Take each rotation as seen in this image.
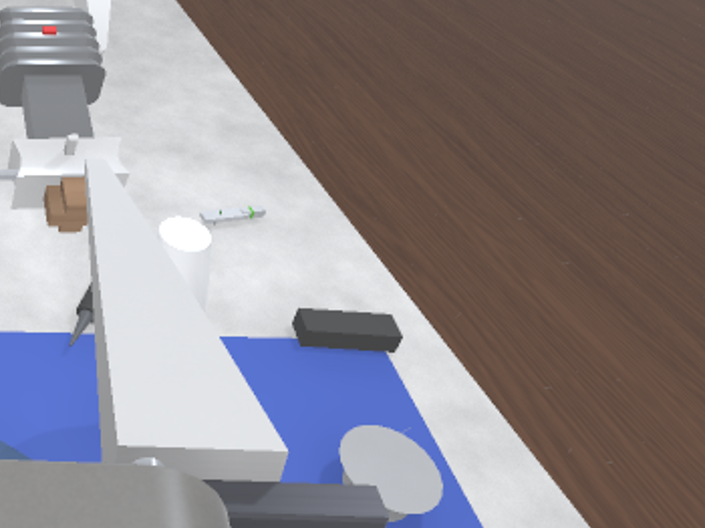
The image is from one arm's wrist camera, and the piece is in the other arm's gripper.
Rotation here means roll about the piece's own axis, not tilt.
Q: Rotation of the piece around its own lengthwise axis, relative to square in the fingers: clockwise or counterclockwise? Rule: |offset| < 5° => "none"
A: counterclockwise
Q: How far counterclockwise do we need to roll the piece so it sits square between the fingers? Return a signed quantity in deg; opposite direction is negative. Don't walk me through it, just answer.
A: -16
